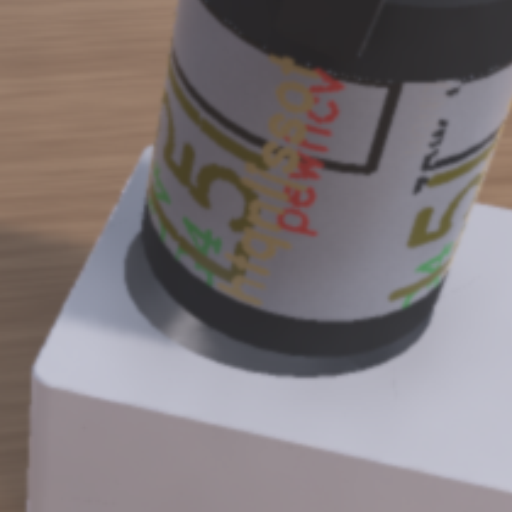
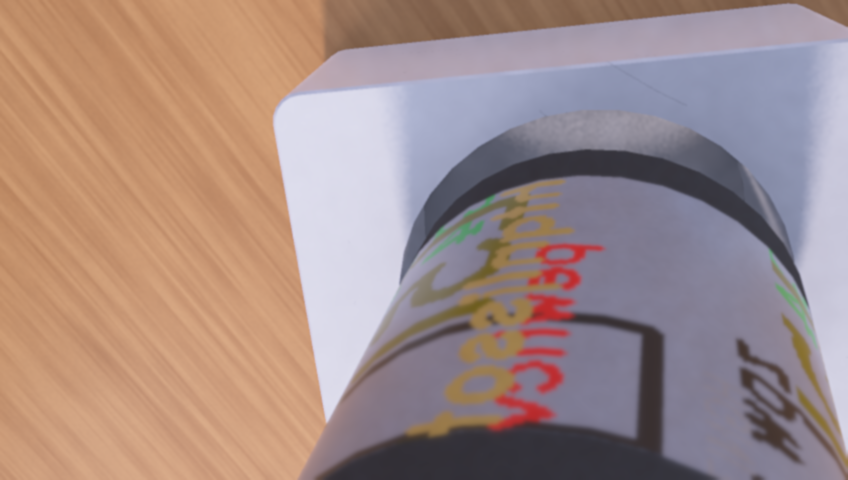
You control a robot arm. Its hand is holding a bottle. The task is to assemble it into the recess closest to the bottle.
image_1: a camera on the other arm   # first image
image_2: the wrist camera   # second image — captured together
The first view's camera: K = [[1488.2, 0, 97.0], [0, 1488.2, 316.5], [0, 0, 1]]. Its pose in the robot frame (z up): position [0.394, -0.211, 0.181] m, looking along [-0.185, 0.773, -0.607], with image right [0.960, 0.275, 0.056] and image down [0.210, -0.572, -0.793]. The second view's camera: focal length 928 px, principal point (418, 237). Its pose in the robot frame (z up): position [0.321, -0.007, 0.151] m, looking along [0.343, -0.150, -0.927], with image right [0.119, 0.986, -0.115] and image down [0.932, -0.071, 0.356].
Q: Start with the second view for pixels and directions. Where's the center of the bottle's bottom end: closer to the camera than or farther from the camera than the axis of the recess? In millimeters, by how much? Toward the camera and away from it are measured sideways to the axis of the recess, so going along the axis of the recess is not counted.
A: farther, 1.3 mm
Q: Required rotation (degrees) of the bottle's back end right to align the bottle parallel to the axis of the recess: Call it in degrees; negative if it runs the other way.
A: +8
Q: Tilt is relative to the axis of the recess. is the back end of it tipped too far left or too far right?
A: left
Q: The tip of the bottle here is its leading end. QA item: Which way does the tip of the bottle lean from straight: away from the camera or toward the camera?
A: The tip leans 4° toward the camera.
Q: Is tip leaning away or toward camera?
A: toward
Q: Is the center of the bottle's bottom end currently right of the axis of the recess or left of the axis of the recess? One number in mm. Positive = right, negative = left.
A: +0.4
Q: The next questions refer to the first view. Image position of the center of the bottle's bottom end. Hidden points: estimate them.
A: (290, 252)
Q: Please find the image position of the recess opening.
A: (278, 278)
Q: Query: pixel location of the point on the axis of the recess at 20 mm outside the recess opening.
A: (294, 178)
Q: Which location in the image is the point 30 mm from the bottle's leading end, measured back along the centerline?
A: (327, 112)
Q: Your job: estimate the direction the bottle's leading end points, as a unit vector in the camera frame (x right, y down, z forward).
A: [-0.10, 0.69, 0.72]
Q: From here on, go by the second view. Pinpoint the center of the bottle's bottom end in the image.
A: (598, 326)
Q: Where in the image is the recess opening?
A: (592, 301)
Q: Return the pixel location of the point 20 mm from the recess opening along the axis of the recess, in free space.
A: (602, 373)
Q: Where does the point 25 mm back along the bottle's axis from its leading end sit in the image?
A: (582, 448)
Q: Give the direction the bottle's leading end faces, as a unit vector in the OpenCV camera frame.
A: [0.24, -0.44, 0.87]
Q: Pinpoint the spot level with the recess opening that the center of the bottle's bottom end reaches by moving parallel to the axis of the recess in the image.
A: (596, 309)
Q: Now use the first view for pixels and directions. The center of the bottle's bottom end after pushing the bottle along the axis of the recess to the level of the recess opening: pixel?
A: (286, 278)
